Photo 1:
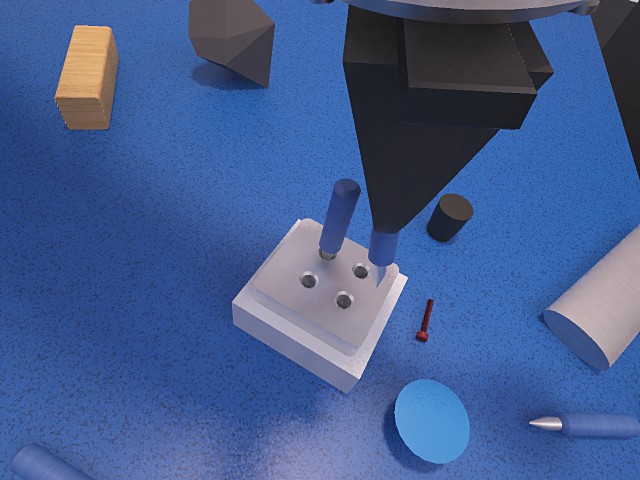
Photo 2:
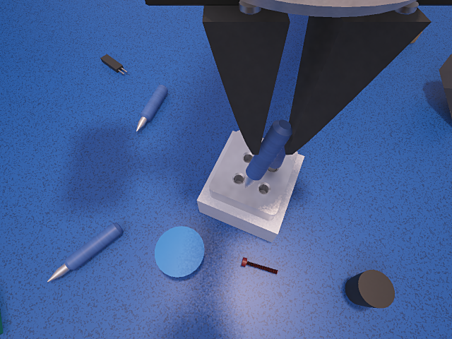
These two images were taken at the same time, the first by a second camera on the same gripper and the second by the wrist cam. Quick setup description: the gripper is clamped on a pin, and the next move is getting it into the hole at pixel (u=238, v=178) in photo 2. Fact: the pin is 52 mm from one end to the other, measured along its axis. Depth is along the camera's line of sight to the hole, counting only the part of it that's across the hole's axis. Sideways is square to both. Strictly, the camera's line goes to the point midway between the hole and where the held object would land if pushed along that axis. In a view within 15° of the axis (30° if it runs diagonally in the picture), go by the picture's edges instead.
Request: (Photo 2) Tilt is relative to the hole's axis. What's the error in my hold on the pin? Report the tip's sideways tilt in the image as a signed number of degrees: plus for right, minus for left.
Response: -14°
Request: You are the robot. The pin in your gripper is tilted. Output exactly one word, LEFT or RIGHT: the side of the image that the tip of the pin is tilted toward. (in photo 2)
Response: LEFT
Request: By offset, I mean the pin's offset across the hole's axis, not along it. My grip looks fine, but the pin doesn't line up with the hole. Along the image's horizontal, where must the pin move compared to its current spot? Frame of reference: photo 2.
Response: To the left of it.
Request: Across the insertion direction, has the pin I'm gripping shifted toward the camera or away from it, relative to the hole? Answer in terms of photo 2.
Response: It has shifted toward the camera.
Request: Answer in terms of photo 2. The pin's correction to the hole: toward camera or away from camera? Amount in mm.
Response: Away from camera, 10 mm.
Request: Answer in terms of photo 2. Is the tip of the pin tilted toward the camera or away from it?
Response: toward
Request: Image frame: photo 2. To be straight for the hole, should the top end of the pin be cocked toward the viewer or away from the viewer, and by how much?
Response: Toward the viewer, 11°
